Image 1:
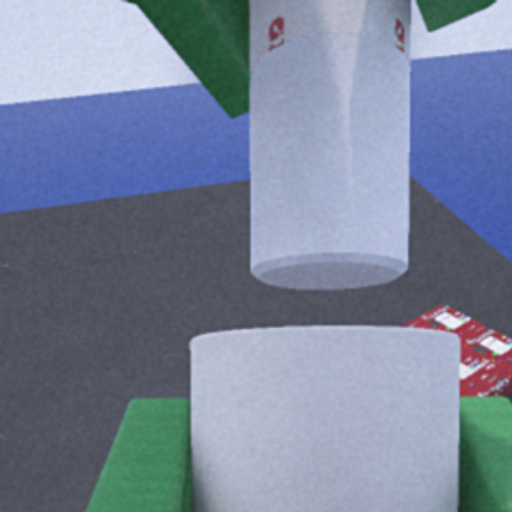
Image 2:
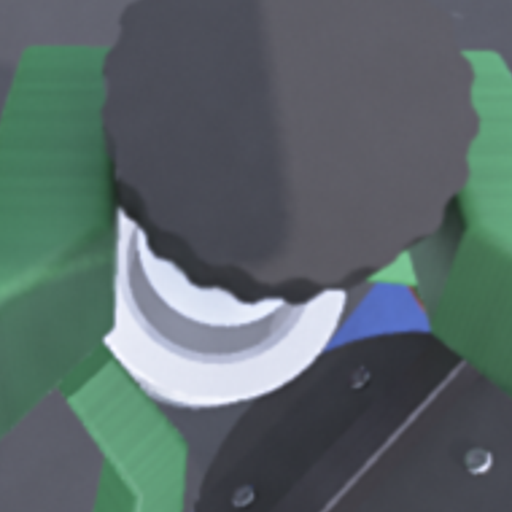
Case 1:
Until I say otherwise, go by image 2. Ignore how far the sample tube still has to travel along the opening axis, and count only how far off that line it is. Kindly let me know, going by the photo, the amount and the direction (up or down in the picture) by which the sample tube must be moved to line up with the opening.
Down, 1.4 mm
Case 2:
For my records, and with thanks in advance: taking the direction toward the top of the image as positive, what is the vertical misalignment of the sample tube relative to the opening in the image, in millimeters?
+1.4 mm
